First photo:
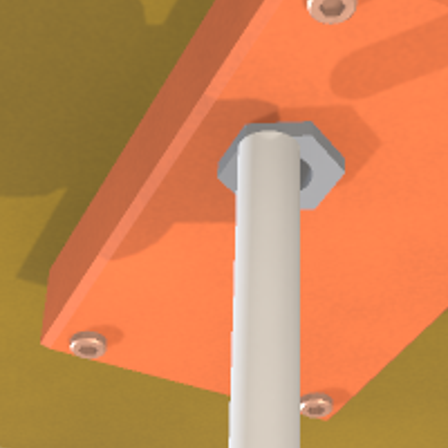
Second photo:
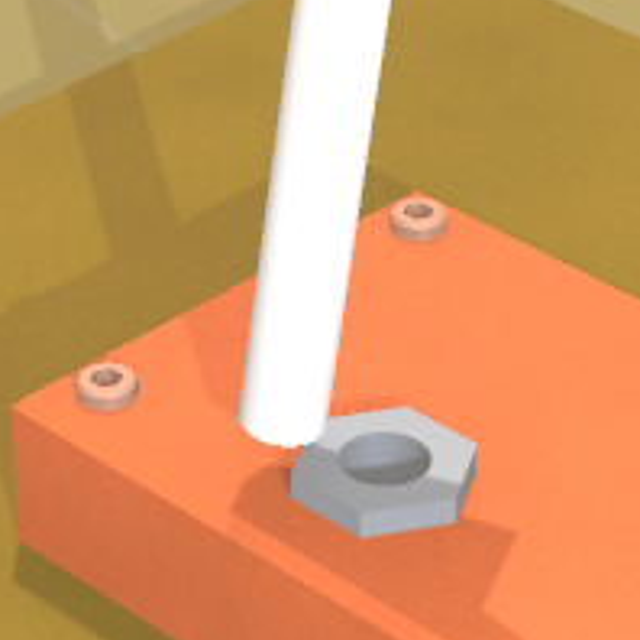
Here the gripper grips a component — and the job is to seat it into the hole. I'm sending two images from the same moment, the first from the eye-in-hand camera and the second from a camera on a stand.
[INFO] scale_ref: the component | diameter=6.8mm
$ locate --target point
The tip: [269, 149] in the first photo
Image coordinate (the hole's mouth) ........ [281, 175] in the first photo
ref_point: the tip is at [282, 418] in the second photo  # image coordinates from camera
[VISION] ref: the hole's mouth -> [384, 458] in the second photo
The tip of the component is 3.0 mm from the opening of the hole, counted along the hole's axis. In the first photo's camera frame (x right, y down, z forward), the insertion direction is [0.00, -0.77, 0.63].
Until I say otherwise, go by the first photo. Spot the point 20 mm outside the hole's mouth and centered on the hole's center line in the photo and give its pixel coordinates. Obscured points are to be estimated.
[283, 316]

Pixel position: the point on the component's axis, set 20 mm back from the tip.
[266, 310]

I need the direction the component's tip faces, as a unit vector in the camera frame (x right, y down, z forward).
[0.02, -0.85, 0.52]

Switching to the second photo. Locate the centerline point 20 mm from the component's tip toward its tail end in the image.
[313, 203]

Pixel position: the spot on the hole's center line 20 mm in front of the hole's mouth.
[385, 235]

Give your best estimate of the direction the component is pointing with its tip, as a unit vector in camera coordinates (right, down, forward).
[-0.09, 0.83, 0.55]

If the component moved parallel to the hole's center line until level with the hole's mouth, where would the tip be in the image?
[282, 451]

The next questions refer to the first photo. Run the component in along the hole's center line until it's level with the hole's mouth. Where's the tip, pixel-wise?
[268, 128]

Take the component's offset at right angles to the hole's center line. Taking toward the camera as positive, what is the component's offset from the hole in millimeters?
7.8 mm

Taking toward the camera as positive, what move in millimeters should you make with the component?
-7.8 mm

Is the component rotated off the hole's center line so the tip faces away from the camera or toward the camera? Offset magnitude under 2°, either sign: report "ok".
toward

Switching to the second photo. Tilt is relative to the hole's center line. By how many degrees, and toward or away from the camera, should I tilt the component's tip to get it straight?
3 degrees, toward the camera.

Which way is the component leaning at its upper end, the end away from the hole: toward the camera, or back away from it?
Toward the camera
